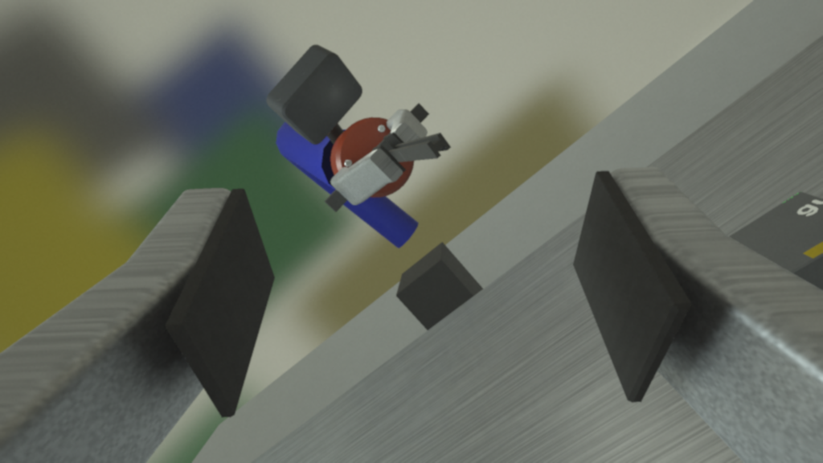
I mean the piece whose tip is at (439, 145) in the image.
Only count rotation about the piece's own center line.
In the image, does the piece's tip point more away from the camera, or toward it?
toward
